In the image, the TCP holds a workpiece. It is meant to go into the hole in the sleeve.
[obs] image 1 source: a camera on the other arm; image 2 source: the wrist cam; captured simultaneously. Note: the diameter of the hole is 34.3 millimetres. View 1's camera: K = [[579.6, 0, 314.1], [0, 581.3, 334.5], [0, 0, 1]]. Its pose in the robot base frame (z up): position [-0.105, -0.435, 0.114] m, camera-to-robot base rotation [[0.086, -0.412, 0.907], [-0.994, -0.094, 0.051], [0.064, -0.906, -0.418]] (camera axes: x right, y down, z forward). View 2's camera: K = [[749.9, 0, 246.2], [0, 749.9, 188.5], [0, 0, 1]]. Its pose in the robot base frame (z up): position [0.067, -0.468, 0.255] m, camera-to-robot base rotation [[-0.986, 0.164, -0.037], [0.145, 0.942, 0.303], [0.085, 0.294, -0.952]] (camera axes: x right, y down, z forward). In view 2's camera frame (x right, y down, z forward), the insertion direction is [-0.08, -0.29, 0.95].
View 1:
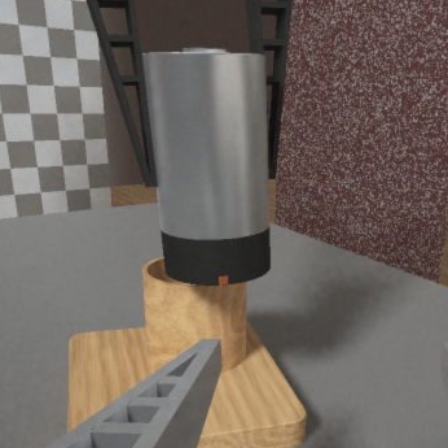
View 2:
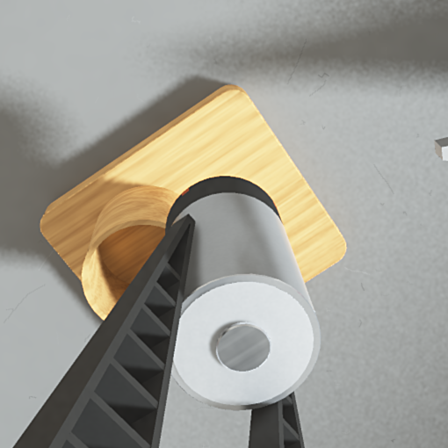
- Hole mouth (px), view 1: (195, 268)
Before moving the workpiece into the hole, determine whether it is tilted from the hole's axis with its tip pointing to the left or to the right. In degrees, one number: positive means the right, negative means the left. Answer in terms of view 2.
-1
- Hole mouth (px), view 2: (144, 278)
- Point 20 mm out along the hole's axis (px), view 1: (194, 214)
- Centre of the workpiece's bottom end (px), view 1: (218, 268)
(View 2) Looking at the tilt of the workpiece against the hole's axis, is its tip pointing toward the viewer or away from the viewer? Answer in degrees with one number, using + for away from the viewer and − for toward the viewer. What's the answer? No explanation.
-3
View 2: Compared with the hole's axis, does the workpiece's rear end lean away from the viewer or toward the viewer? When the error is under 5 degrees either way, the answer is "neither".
neither
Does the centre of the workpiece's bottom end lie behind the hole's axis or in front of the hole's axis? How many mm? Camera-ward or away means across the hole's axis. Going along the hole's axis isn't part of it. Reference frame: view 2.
In front, 18.7 mm
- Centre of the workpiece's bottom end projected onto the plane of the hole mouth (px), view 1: (218, 297)
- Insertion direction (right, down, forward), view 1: [-0.06, 0.91, 0.42]
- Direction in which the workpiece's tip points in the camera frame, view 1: [-0.01, 0.91, 0.42]
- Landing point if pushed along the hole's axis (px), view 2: (221, 218)
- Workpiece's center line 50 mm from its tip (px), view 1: (207, 97)
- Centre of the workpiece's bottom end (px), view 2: (223, 229)
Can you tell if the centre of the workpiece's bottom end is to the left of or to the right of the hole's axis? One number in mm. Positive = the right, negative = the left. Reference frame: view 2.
23.1
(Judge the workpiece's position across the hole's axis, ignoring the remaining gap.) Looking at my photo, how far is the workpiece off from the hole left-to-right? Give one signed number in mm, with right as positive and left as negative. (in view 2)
+23.1 mm
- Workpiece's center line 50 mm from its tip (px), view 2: (238, 318)
